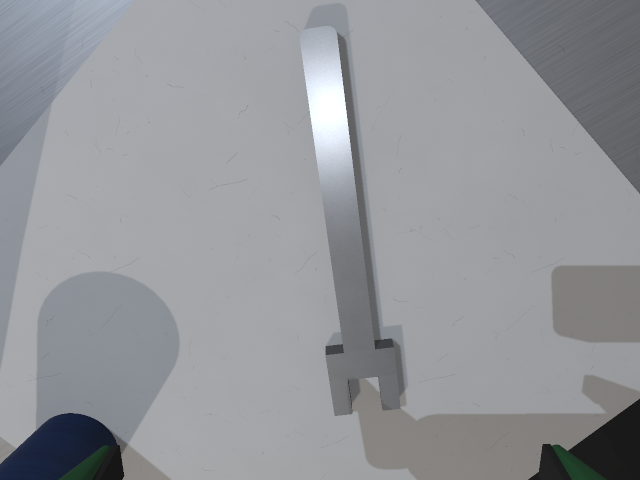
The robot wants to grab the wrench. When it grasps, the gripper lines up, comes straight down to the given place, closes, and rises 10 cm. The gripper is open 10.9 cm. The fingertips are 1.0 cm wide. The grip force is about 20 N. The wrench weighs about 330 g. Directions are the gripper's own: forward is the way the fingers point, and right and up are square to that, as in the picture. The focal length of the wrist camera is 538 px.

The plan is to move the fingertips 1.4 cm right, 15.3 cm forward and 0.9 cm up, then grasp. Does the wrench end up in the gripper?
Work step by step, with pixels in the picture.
Open fingertips: (250, 243) and (458, 241)
Their height above the table: 0.5 cm
Way in: clear.
The fingers overlap it by 0.5 cm from their tips.
Width at the pads: 1.7 cm
Once gripped, the pads press on it about 5° from head-on.
Weight: about 330 g
Center of mass: (347, 255), 0.8 cm horizontally from the middle of where it's gripped
The pads can hold that.
Answer: Yes.

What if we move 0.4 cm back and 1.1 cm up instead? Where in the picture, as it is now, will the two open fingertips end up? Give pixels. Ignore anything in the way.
(111, 433) and (550, 432)

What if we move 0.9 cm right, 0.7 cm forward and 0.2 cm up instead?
(161, 436) and (563, 435)
